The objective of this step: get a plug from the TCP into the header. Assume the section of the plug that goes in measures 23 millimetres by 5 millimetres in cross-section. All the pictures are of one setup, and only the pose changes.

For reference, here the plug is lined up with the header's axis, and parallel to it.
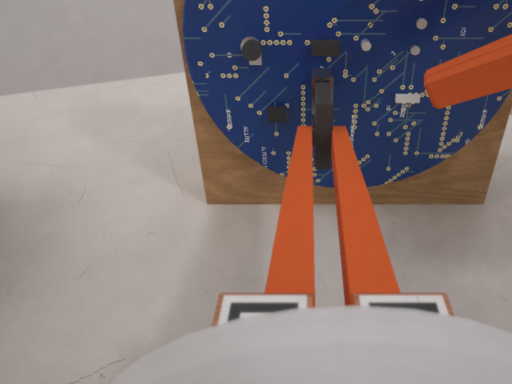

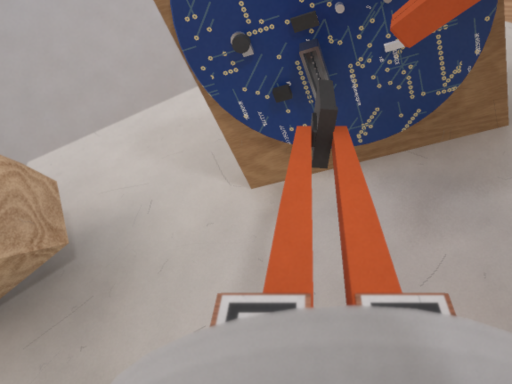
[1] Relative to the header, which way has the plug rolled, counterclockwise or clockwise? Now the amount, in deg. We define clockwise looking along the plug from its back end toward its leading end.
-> Clockwise, 23.4°
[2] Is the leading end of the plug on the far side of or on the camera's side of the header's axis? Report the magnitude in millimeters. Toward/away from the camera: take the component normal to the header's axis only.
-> Far side, 3 mm
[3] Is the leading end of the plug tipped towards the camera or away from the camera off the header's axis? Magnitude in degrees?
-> Towards, 4.2°
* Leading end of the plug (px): (321,106)
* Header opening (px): (317,78)
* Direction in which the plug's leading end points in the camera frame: [-0.02, -0.61, 0.80]

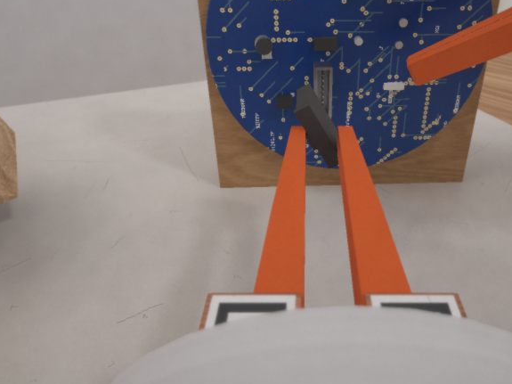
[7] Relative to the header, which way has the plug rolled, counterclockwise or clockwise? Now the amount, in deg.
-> Counterclockwise, 29.0°
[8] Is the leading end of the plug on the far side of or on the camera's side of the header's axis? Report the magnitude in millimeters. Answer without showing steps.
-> Camera's side, 6 mm
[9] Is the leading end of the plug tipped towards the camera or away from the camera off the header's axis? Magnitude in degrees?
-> Towards, 3.0°
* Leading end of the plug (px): (318,111)
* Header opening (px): (323,95)
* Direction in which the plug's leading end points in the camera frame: [0.00, -0.50, 0.87]

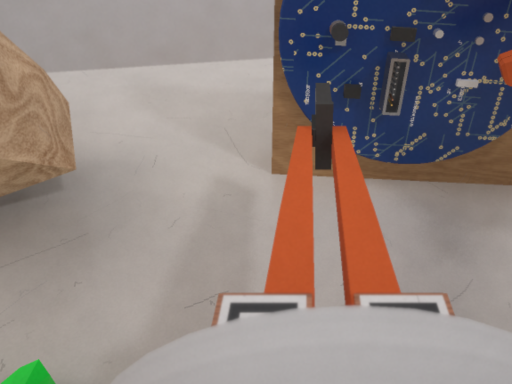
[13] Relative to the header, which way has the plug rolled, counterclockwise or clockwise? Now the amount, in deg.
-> Counterclockwise, 3.4°
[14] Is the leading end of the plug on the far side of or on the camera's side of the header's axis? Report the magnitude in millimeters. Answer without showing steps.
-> Camera's side, 11 mm
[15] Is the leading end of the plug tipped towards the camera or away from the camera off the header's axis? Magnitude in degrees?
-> 0.0°
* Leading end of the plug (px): (321,111)
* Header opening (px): (395,88)
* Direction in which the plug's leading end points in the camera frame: [0.00, -0.48, 0.88]
